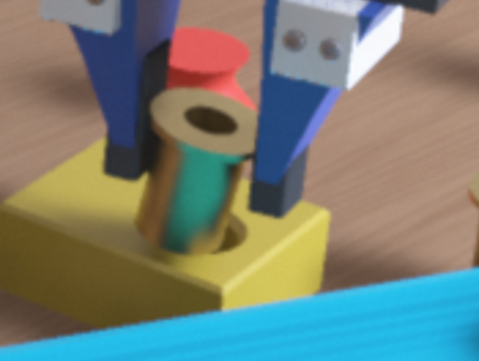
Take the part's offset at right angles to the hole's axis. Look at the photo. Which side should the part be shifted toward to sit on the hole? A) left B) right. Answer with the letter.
B
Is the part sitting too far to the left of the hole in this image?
Yes
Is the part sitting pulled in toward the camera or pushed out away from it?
Pulled in toward the camera, 9.3 mm.
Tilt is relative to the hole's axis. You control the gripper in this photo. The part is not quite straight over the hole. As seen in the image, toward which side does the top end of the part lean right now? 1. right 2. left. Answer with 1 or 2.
1
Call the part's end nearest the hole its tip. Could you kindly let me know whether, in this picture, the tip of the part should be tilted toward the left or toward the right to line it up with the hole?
The tip should be tilted toward the right.
